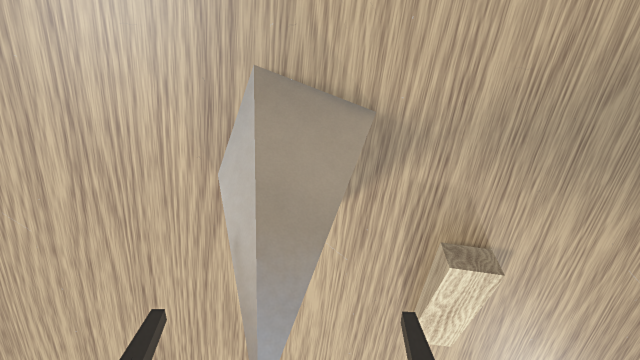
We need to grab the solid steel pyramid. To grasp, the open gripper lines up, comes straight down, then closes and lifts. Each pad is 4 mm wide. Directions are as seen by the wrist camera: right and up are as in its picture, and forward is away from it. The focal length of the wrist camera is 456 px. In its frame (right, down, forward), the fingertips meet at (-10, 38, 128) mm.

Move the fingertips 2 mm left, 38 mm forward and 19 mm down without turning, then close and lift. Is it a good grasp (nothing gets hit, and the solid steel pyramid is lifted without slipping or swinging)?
No.

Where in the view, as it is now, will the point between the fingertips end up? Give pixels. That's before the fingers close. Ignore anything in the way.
(286, 337)

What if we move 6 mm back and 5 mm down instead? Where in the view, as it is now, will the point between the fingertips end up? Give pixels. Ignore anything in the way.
(281, 338)

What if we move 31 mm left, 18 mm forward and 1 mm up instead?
(192, 296)
